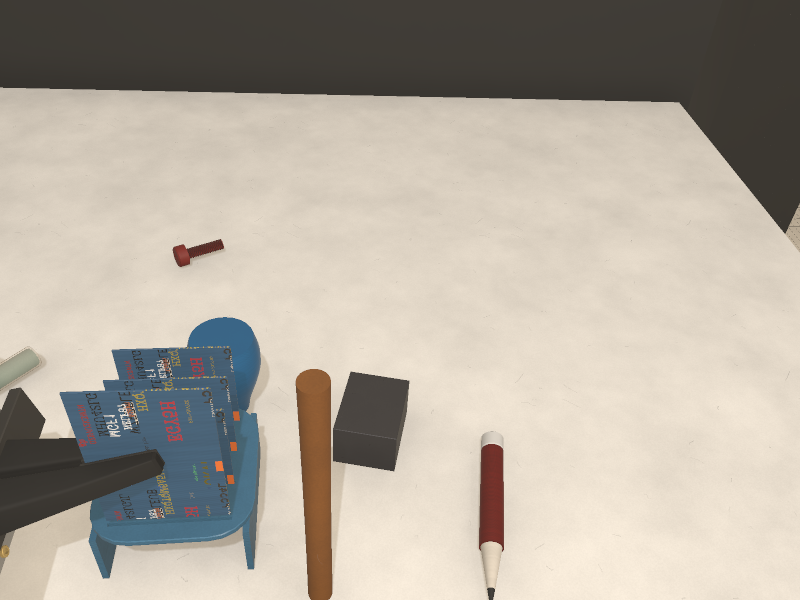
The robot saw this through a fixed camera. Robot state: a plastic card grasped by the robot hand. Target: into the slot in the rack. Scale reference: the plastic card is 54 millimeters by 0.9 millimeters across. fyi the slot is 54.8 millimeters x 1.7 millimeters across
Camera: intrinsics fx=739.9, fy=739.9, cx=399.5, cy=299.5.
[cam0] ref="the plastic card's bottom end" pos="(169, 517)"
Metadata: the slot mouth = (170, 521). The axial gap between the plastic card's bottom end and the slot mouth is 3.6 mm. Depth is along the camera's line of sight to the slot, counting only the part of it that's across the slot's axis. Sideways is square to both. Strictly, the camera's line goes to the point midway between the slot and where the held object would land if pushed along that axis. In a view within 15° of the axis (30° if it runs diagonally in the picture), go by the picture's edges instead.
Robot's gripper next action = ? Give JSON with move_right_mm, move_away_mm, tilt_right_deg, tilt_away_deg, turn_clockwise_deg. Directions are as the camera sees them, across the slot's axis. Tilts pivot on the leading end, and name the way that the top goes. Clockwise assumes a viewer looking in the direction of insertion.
{"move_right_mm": 0.0, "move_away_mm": 0.2, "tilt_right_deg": 0, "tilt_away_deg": 2, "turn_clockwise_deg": 0}
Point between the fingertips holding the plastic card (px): (161, 454)
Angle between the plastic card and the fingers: 104°
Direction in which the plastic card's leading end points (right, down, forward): [-0.06, 0.74, 0.67]
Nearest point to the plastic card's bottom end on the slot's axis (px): (169, 516)
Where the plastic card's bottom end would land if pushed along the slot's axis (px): (170, 521)
